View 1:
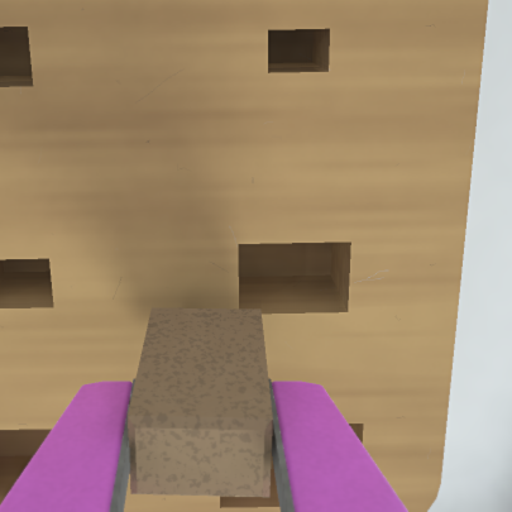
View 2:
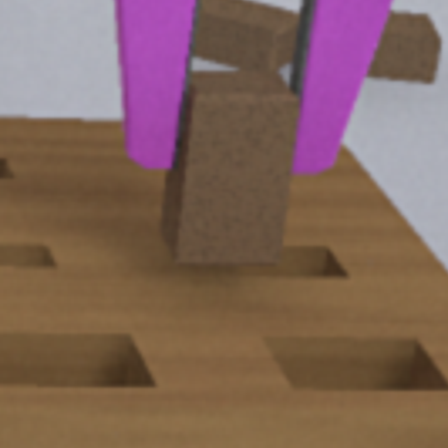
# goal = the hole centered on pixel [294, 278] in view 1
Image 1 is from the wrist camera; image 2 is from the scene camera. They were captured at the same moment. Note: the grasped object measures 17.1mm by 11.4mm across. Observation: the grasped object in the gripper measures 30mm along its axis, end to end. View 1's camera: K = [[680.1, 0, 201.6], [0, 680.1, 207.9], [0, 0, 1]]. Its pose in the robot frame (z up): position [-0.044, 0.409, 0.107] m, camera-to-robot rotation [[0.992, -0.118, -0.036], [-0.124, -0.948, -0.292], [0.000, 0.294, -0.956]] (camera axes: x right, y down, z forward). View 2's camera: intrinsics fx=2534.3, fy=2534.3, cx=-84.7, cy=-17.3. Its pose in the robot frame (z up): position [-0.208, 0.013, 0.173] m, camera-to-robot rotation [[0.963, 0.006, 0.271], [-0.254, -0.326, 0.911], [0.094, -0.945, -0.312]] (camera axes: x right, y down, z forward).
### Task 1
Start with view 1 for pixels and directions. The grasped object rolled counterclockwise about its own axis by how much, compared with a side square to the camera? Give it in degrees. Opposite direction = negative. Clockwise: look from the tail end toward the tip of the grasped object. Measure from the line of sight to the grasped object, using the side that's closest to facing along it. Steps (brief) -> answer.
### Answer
Across its tip, its midline runs from (159, 337) to (253, 338)
Square to the camera, that would run from (159, 335) to (253, 340)
So it's rolled about 3° counterclockwise
So: 3

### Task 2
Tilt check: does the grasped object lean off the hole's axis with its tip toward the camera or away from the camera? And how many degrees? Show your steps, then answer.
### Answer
Tip at (206, 337)
20 mm back along its center line: (202, 413)
If it were straight, that would be at (207, 409)
The difference has a component of 2.8 px away from the camera
At about 6.58 px/mm, that's 2.8 / 6.58 = 0.4 mm
Its tail end leans asin(0.4 / 20) = 1° that way, so its tip points toward the camera
So: Toward, 1°

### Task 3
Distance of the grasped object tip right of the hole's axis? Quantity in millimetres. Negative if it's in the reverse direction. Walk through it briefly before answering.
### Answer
Tip at (206, 337), hole at (294, 278)
Gap along the axis ≈ 4.8 mm
Pushed straight in, it lands at (206, 324)
Its miss has a component of 93.9 px left
Scale that way ≈ 6.06 px/mm
Offset = 93.9 / 6.06 = 15.5 mm
So: -15.5

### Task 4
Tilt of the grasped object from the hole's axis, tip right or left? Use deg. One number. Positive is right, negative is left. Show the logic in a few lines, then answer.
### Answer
Tip at (206, 337)
20 mm back along its center line: (202, 413)
If it were straight, that would be at (207, 409)
The difference has a component of 5.5 px left
At about 7.53 px/mm, that's 5.5 / 7.53 = 0.7 mm
Its tail end leans asin(0.7 / 20) = 2° that way, so its tip points right
So: 2

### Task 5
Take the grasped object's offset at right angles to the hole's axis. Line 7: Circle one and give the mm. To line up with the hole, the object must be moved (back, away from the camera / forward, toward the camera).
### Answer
Forward, toward the camera, 5.7 mm
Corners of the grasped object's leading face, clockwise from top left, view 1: (158, 310), (254, 311), (252, 364), (159, 362)
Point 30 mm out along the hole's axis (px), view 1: (326, 375)
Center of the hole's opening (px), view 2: (286, 261)
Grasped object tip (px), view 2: (218, 253)
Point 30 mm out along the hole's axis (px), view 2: (312, 92)
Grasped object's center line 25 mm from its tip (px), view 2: (235, 110)
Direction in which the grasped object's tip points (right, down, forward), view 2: [-0.07, 0.94, 0.34]
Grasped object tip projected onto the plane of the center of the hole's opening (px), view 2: (214, 280)

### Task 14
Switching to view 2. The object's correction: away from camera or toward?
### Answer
Away from the camera.

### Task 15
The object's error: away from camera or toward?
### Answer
Toward the camera.

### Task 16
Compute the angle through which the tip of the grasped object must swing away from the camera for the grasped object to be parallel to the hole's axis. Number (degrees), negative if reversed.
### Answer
-2
